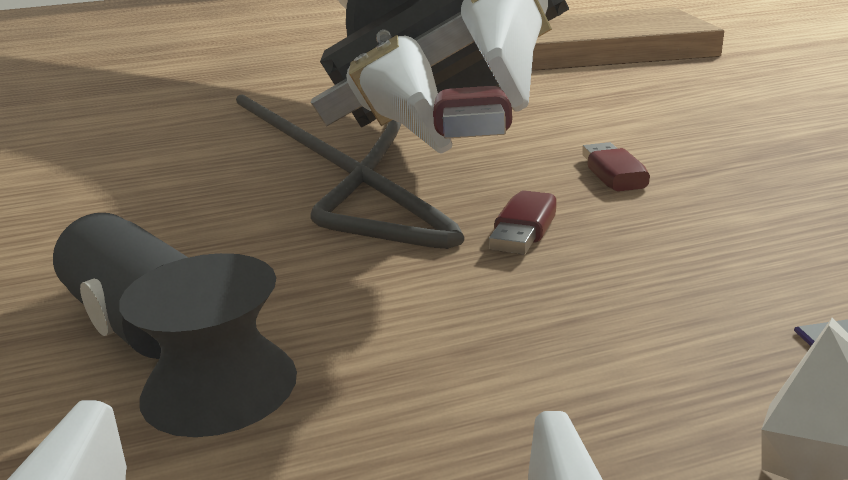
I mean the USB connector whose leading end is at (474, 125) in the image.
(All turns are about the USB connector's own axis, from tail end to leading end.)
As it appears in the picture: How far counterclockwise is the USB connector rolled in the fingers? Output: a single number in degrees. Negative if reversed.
-25
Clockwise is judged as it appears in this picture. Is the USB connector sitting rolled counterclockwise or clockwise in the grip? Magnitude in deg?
25° clockwise
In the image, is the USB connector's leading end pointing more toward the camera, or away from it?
toward
